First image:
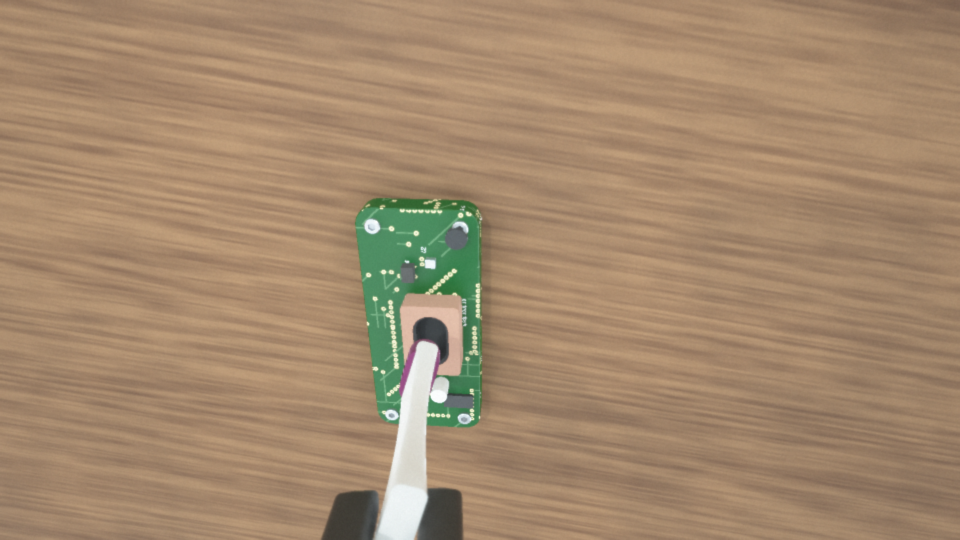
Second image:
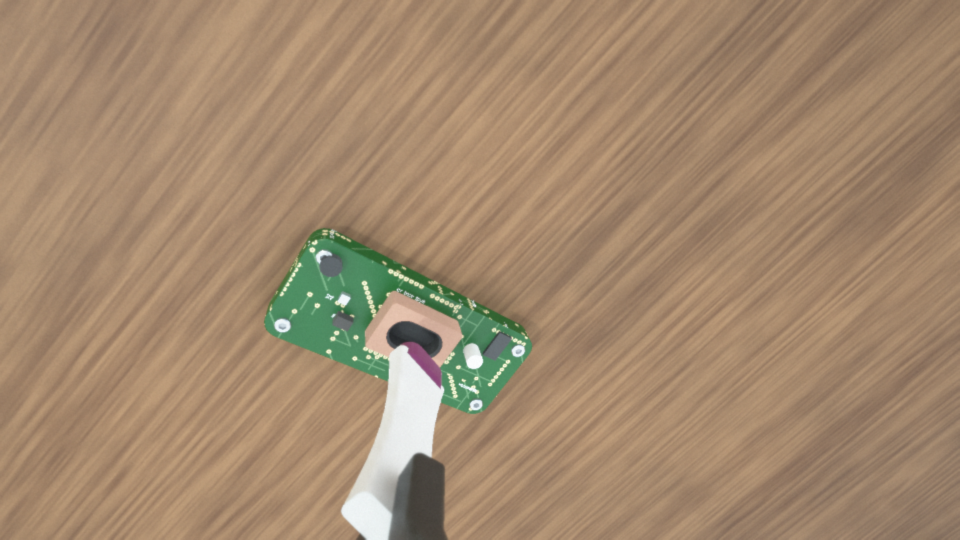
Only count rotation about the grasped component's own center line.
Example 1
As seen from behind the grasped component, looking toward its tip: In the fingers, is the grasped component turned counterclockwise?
no

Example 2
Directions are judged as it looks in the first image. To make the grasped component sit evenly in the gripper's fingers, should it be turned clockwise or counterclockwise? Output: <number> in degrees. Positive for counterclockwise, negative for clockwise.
+17.8

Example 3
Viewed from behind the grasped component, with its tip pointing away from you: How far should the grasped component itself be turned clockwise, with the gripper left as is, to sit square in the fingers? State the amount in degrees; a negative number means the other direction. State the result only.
-17.8

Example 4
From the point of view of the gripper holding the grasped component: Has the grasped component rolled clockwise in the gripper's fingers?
yes
